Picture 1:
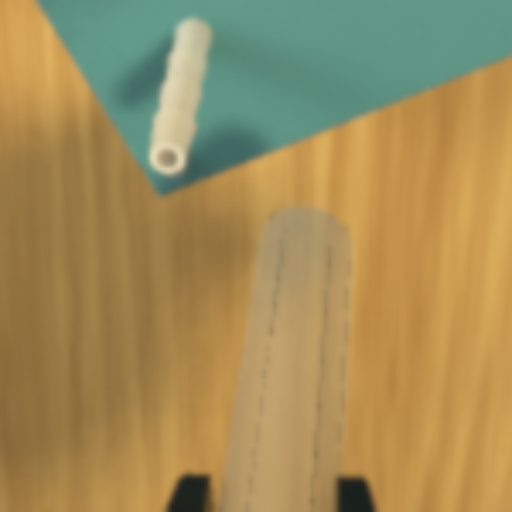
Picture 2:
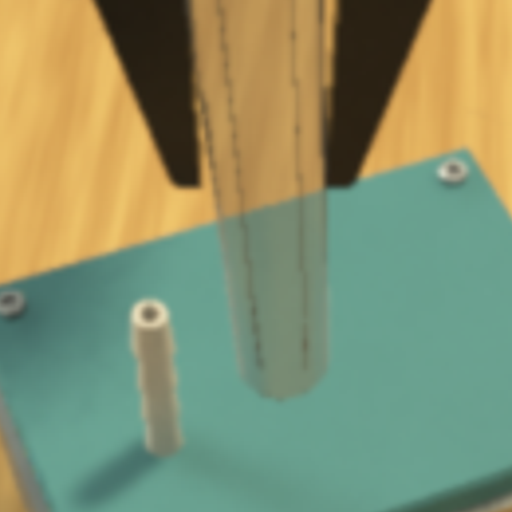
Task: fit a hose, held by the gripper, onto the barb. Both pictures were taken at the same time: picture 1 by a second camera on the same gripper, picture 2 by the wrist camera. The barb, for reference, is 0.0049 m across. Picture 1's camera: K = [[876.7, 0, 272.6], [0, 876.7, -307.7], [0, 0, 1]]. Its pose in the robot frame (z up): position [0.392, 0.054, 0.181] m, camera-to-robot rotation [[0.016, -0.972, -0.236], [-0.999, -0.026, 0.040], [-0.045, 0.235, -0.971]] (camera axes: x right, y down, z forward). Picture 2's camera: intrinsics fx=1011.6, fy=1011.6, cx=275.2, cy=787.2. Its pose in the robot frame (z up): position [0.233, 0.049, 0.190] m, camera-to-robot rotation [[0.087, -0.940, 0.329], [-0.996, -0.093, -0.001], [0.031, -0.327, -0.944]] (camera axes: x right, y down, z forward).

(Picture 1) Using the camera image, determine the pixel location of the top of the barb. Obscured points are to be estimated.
(167,158)
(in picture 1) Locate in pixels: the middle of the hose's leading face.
(307,238)
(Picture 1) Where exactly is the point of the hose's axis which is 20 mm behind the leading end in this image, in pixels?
(286,446)
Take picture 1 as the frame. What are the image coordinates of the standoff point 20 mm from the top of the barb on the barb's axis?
(130,330)
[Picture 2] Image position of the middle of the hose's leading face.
(283,361)
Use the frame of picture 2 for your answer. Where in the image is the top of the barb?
(149,314)
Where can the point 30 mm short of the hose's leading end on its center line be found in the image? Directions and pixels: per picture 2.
(264,110)
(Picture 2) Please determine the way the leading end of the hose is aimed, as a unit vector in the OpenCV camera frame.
[0.06, 0.25, 0.97]
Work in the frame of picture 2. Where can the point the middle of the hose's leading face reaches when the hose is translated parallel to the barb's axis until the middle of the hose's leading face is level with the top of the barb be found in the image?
(282,377)
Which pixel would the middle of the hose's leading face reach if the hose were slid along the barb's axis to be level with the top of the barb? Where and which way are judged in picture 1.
(307,219)
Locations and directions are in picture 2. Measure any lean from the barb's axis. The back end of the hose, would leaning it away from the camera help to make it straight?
Yes
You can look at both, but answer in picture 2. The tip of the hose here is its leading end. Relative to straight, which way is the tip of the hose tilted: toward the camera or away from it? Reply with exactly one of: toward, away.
away
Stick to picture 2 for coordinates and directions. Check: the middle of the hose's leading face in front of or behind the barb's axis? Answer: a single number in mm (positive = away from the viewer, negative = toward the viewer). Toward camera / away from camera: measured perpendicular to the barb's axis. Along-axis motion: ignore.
-9
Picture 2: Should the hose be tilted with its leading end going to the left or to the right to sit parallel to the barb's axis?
Left
